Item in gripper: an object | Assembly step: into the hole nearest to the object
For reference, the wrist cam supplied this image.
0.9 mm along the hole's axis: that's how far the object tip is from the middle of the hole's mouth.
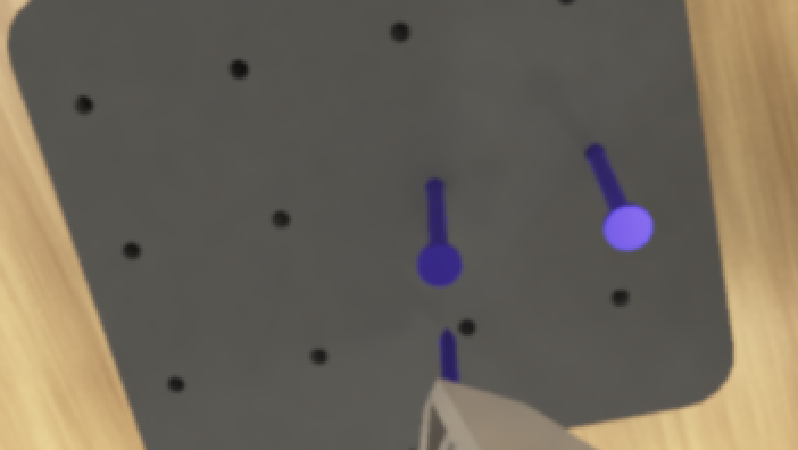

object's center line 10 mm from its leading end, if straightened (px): x=449, y=366
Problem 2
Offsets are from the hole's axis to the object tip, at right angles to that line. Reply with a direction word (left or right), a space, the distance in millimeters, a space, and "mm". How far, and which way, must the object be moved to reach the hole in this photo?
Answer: right 2.5 mm
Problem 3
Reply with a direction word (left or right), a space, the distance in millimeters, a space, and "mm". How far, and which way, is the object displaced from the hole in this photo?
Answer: left 2.5 mm
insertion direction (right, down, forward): [0.05, -0.38, 0.92]
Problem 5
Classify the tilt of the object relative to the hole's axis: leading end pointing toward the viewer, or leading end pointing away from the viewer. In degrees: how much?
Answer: 3 deg toward
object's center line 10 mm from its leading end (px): x=449, y=370
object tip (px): x=446, y=327
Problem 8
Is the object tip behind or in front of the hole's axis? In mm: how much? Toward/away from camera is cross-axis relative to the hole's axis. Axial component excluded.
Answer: 0.7 mm in front
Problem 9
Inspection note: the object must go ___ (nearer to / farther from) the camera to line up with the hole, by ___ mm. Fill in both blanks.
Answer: Farther from, 0.7 mm
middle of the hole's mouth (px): x=467, y=327
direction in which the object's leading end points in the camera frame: [0.05, -0.43, 0.90]
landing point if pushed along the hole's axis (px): x=446, y=324
